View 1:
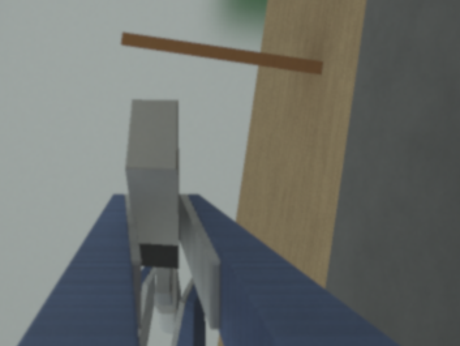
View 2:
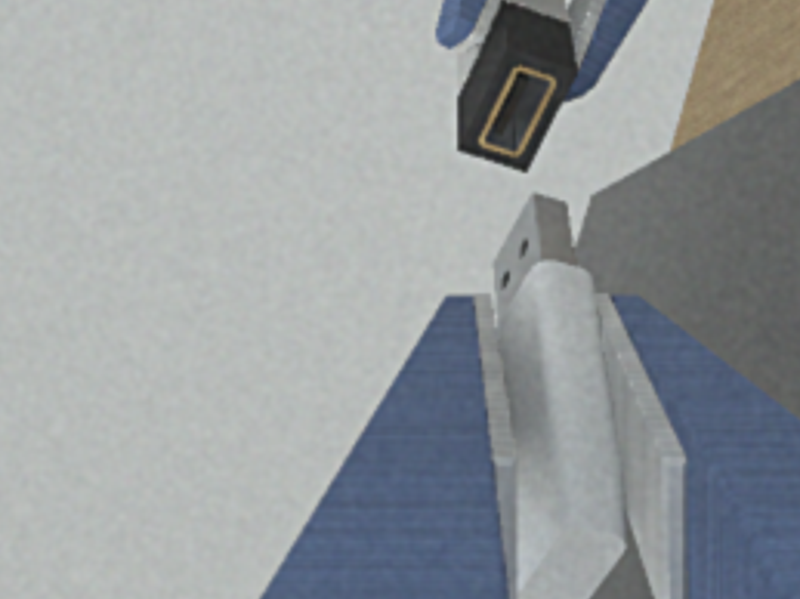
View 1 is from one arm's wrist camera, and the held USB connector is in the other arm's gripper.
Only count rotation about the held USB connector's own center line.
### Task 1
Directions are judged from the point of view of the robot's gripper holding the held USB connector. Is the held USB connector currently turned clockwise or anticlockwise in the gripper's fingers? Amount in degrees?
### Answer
Clockwise, 20.9°
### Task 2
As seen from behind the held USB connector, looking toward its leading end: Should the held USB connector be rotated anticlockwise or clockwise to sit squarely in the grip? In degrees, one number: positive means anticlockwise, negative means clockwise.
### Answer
20.9
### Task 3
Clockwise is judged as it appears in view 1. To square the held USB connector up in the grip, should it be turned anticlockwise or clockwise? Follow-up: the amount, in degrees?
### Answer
Clockwise, 20.9°
